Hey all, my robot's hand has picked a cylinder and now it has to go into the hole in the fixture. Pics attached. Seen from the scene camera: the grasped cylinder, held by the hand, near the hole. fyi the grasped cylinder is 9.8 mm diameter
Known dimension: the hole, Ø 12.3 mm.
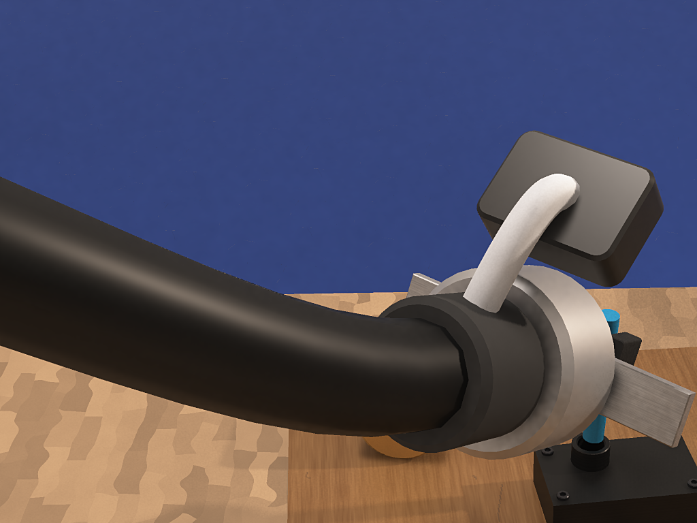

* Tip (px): (593, 436)
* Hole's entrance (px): (590, 442)
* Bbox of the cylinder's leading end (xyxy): [582, 430, 603, 443]
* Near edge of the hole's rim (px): (590, 450)
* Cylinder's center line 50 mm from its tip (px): (604, 350)
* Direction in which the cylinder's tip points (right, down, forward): [0.00, 0.85, 0.53]
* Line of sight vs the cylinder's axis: 51°
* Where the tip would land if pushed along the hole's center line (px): (592, 440)
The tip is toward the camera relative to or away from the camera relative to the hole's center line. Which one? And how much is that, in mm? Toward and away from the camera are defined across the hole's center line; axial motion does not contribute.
Away, 1.4 mm
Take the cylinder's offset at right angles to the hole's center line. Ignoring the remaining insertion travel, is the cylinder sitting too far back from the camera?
Yes.
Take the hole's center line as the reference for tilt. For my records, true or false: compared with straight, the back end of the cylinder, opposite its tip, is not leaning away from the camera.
True
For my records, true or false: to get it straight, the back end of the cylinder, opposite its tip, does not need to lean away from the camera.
False
